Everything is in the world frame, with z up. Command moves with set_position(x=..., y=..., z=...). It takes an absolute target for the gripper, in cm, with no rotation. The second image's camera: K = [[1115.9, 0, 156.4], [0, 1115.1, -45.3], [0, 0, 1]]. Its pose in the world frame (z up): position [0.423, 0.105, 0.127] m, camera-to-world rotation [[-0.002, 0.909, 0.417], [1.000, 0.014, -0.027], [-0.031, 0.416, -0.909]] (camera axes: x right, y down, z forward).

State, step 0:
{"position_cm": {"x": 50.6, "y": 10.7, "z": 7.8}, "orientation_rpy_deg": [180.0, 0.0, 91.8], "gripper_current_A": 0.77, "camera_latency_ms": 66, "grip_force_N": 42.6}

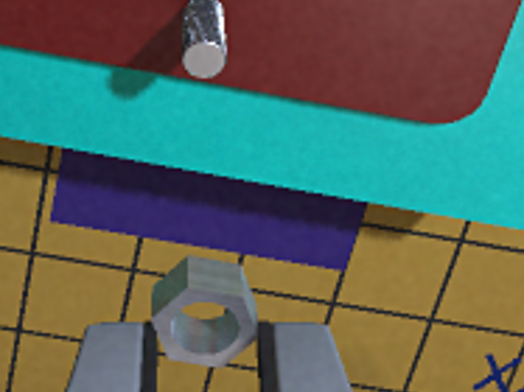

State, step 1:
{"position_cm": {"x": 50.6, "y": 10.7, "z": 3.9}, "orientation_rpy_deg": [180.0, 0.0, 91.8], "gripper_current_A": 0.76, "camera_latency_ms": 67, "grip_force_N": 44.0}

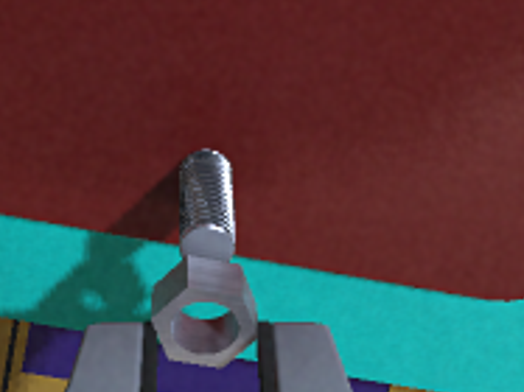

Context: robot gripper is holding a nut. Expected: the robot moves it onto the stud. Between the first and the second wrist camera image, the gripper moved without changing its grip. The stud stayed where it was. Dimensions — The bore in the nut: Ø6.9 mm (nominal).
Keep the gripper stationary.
set_position(x=50.6, y=10.7, z=3.9)
